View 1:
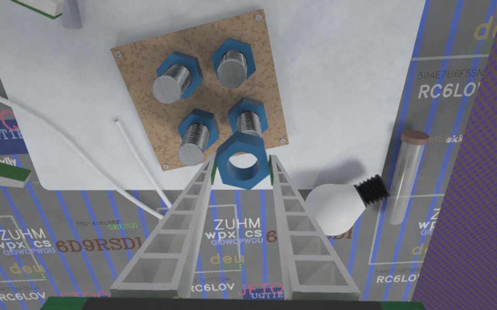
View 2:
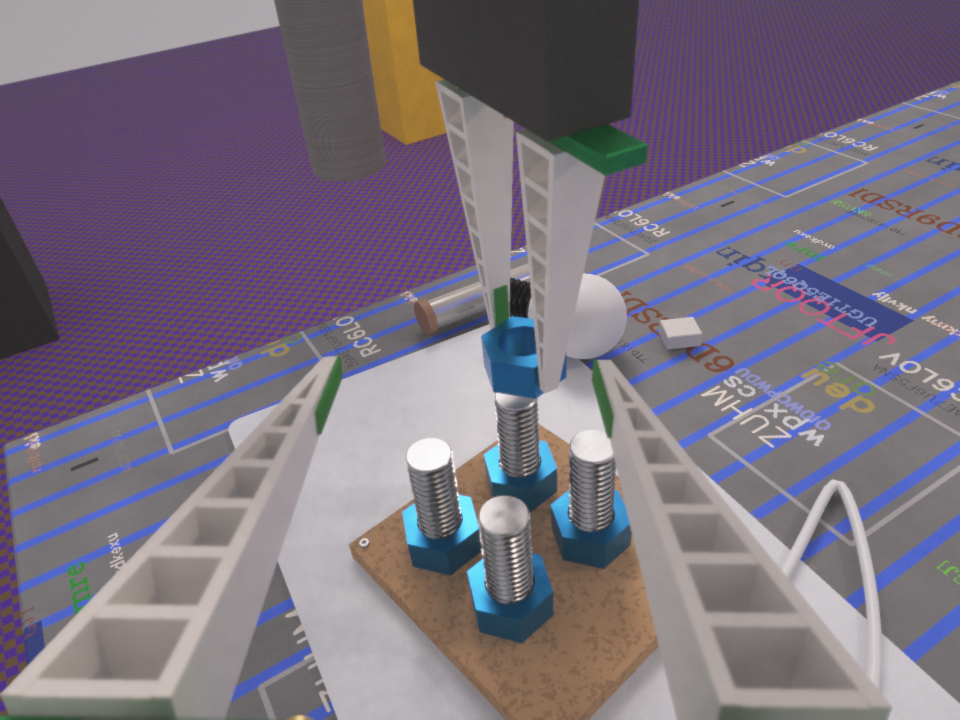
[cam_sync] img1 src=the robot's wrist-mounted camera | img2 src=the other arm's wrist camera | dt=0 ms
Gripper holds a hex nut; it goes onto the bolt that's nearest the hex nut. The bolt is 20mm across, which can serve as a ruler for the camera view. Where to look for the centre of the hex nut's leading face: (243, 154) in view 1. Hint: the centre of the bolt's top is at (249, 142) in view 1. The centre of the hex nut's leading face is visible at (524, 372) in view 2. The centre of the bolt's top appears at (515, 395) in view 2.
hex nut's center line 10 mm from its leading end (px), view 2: (523, 354)

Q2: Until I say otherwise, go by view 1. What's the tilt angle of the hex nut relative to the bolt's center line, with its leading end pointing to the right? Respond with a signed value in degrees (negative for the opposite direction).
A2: 0

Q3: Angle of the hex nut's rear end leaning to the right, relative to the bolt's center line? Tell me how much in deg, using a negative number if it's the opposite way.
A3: 0
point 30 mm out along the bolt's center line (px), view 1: (250, 161)
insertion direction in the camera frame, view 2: [0.08, 0.78, 0.62]
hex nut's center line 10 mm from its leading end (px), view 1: (243, 161)
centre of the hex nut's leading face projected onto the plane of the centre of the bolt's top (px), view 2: (525, 398)

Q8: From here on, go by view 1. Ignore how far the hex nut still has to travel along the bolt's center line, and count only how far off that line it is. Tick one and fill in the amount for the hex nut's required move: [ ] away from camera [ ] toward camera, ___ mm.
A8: Toward camera, 2.3 mm

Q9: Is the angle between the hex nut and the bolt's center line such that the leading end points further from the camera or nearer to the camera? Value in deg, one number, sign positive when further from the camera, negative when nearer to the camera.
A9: +1
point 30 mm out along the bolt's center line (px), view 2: (512, 341)
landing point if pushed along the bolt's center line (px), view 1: (243, 145)

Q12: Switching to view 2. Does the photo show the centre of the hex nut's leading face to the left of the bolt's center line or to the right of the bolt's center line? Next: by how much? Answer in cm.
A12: 0.44 cm right

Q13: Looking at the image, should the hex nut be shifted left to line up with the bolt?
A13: Yes
